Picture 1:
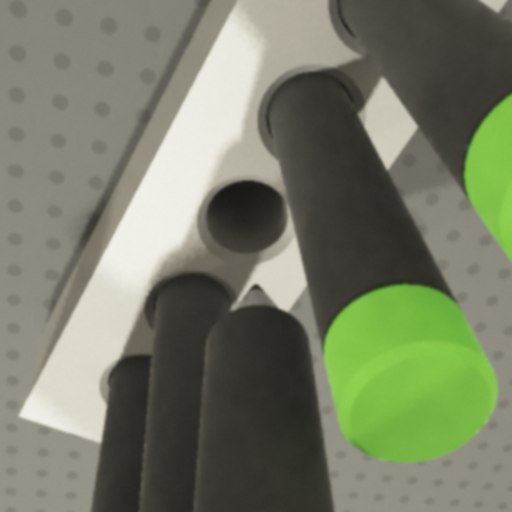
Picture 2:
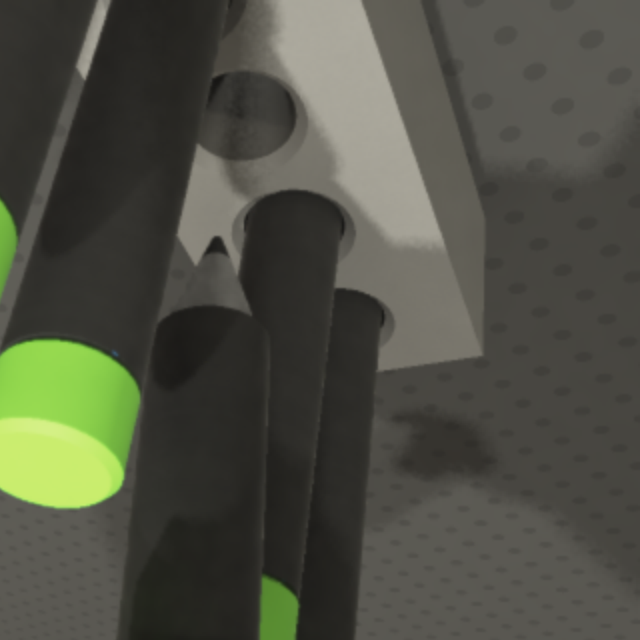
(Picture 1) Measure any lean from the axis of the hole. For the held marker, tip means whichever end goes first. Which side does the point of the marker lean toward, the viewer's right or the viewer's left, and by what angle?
The viewer's right, 2.4°
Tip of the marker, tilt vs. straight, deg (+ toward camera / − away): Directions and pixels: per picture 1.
-4.3°
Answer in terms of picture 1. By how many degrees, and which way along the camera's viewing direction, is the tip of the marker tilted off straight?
4.3° away from the camera
